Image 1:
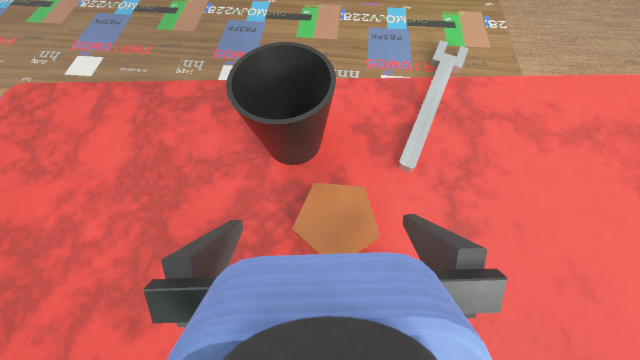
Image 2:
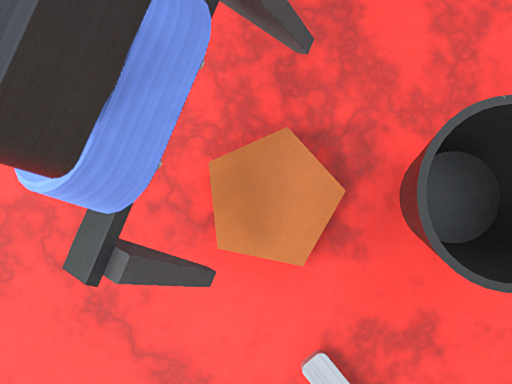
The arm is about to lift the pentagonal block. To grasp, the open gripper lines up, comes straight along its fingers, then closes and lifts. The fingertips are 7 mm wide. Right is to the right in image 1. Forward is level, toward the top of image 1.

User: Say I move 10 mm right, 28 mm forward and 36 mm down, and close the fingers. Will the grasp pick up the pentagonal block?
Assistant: No
